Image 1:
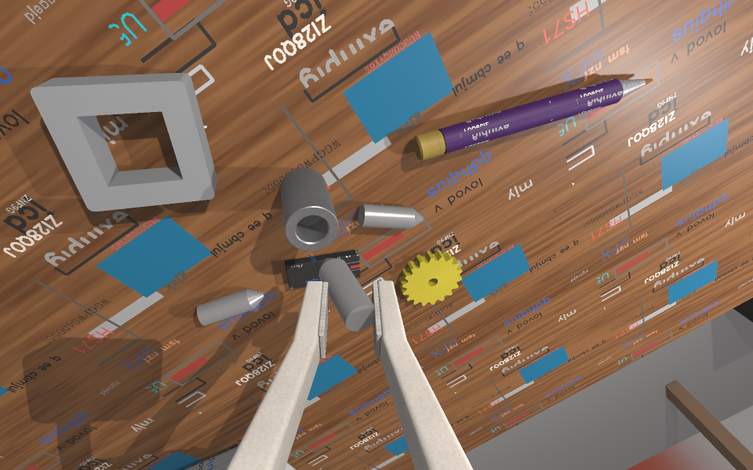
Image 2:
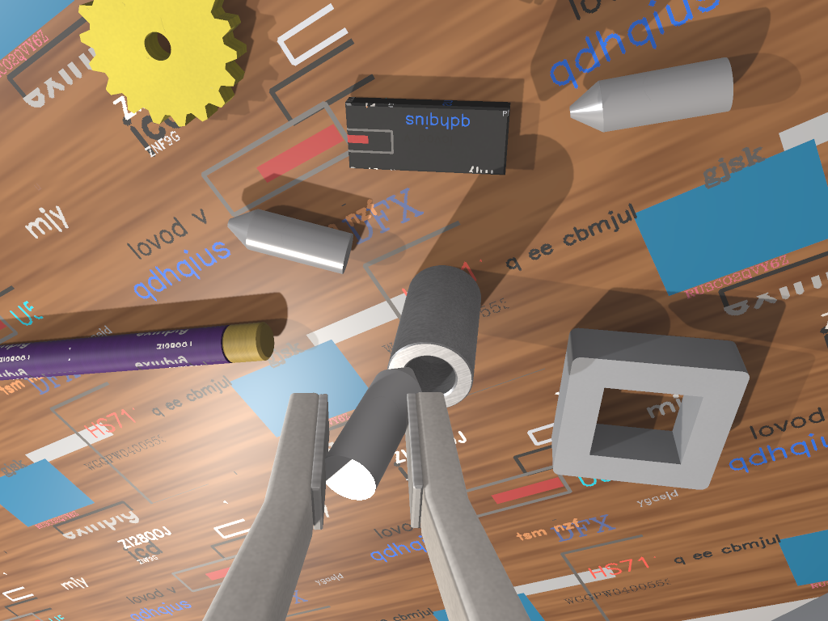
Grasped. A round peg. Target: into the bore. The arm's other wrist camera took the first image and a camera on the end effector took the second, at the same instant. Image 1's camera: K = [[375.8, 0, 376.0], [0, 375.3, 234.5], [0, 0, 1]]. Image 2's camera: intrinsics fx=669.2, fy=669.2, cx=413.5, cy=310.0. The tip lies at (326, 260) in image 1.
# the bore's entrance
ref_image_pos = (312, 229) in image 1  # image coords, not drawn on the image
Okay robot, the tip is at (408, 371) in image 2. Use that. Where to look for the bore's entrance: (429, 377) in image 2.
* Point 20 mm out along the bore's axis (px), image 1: (317, 257)
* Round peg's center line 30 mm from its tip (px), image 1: (354, 306)
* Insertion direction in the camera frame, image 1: [-0.24, -0.55, 0.80]
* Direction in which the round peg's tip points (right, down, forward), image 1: [-0.44, -0.52, 0.74]
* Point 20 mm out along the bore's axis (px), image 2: (419, 430)
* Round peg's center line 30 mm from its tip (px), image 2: (360, 456)
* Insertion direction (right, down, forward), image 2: [0.14, -0.56, 0.82]
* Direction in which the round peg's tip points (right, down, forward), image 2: [0.34, -0.53, 0.78]
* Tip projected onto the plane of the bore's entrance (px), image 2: (414, 346)
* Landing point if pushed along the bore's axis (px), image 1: (323, 247)
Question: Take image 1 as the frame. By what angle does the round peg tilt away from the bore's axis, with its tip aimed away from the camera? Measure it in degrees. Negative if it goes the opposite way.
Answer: -1
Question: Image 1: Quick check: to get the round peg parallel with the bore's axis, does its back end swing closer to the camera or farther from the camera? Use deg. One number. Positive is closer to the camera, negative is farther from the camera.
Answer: 1
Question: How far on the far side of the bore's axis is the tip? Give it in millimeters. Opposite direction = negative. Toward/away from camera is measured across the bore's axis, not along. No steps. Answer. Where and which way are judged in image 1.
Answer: 10.3
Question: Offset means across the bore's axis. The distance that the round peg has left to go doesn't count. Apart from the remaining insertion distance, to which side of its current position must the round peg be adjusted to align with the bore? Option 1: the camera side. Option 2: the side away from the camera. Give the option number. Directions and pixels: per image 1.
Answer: 1
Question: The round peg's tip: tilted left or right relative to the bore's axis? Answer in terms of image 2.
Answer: Right
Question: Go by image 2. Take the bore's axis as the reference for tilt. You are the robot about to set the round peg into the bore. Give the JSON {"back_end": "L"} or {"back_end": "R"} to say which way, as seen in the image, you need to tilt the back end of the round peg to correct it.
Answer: {"back_end": "R"}
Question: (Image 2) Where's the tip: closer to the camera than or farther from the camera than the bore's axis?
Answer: Closer
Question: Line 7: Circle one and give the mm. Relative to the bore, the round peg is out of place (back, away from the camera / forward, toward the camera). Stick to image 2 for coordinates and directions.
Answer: Forward, toward the camera, 9.3 mm
